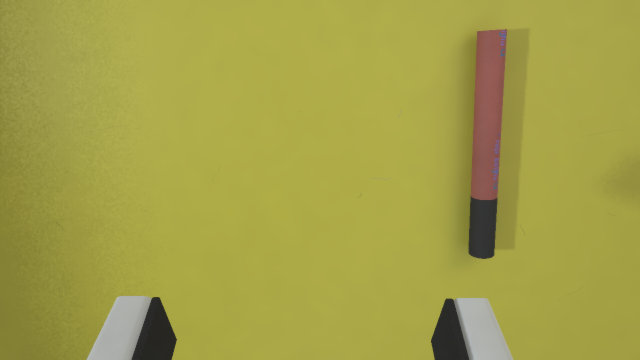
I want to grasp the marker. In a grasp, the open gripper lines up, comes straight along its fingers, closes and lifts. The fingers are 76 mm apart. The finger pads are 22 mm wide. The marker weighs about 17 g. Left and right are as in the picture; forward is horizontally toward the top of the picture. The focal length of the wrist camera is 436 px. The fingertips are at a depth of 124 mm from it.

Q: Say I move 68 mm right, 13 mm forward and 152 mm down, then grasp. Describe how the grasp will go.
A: A finger hits the marker on the way in.

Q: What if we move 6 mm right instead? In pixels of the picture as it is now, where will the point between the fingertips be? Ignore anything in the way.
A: [323, 319]

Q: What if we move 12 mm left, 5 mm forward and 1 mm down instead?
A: [261, 302]
